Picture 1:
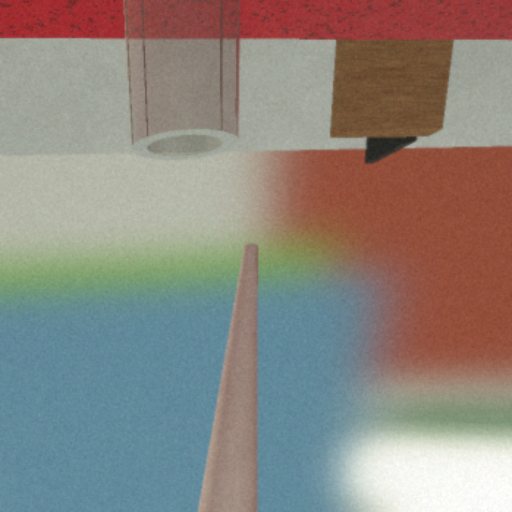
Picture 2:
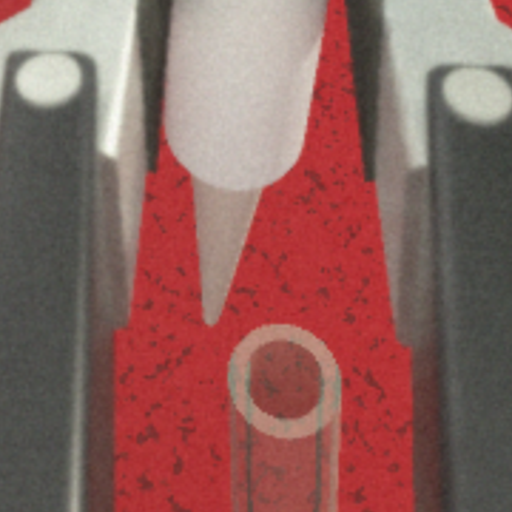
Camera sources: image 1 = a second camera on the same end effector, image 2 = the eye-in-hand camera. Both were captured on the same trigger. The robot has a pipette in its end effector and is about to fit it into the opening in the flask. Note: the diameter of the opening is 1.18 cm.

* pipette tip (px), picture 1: [251, 245]
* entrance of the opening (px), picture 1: [184, 145]
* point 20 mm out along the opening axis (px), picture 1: [187, 286]
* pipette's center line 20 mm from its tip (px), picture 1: [239, 373]
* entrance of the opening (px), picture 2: [284, 378]
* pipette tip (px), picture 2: [211, 317]
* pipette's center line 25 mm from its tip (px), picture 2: [222, 222]
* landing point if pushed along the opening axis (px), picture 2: [213, 382]
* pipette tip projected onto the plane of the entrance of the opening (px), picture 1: [253, 137]

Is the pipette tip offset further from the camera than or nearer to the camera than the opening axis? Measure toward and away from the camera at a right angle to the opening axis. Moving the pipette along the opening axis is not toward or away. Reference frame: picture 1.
nearer

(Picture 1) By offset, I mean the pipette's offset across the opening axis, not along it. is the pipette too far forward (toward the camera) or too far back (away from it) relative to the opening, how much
too far forward, 1.0 mm

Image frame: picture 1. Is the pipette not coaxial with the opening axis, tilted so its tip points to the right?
yes

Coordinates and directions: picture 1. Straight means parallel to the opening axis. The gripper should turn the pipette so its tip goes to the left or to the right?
So the tip goes to the left.

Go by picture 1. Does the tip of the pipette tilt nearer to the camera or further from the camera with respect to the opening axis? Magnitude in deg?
9° further

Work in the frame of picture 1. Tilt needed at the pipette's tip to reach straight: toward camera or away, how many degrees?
Toward, 9°
